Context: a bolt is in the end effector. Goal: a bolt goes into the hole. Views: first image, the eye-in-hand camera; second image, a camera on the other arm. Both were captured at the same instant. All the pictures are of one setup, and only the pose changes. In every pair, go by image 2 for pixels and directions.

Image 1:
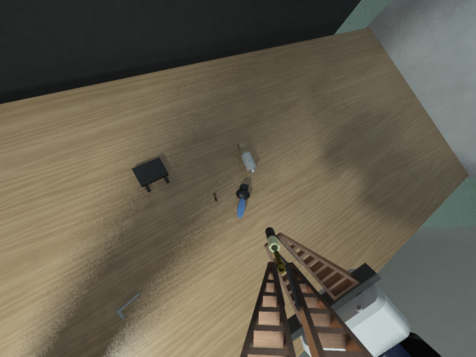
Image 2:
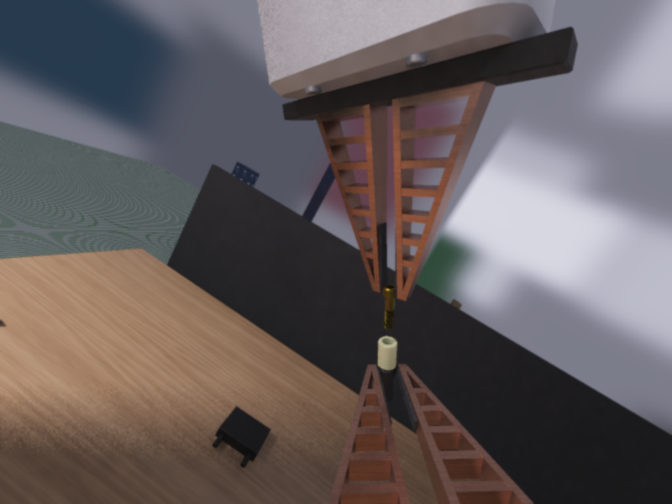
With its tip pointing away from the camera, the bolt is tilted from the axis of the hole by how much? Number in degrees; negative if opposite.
0.0
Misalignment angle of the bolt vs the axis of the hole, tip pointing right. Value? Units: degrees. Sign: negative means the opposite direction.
0.0
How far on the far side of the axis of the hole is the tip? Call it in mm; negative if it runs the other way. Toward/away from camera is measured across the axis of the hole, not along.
0.0
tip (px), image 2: (388, 327)

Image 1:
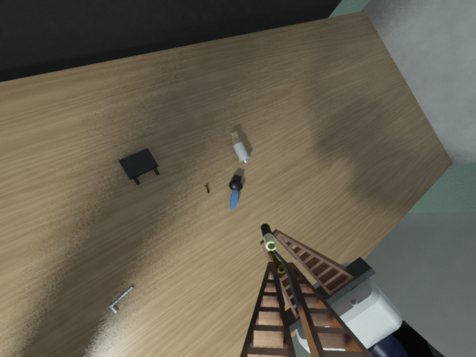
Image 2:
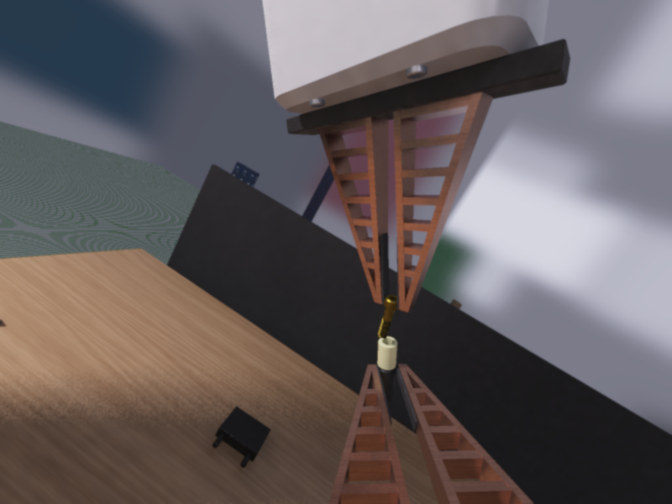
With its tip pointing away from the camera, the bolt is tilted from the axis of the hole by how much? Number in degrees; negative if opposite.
3.5
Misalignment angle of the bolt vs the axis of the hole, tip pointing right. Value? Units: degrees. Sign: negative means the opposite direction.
-11.0
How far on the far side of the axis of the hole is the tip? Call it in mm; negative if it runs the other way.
-1.9
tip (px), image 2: (382, 335)

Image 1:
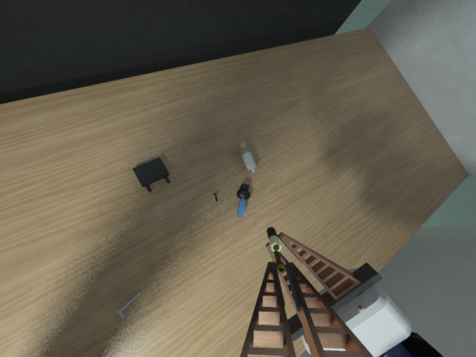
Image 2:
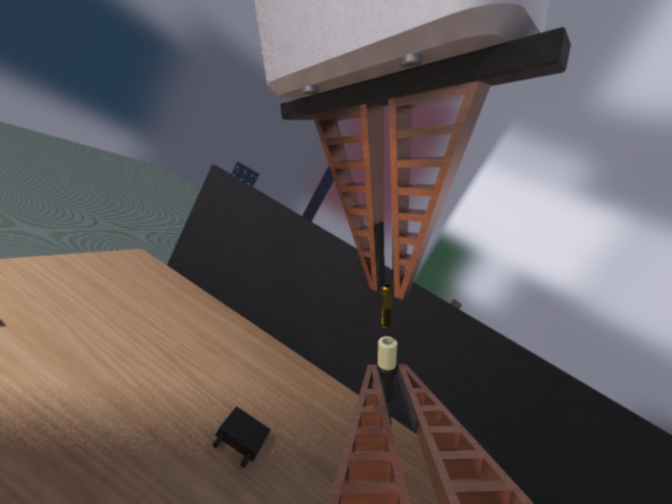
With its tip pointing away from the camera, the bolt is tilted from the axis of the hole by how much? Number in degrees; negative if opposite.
0.0
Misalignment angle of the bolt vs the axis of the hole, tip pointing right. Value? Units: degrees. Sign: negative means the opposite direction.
0.0
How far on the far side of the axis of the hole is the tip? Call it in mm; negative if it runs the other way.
0.5
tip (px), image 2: (386, 325)

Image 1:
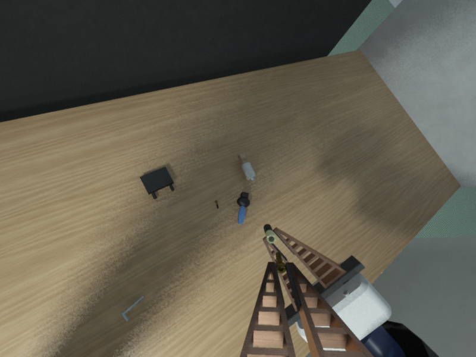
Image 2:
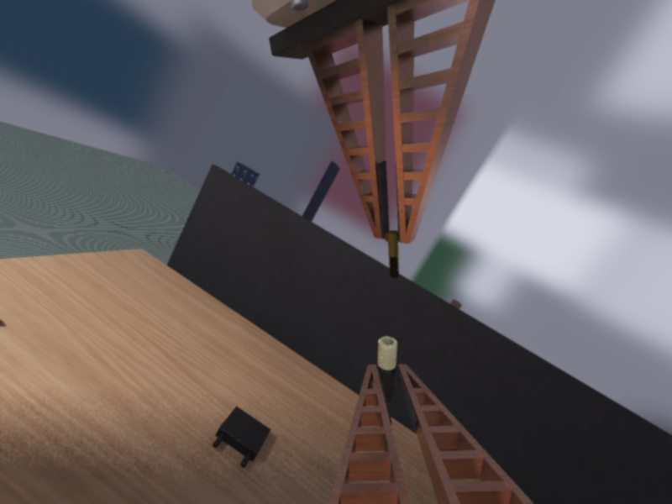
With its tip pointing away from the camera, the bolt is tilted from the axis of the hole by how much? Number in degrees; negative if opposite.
-2.8
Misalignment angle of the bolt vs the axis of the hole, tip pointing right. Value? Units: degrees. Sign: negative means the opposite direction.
4.5
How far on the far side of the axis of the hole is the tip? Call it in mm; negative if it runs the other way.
0.7
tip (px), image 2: (394, 277)
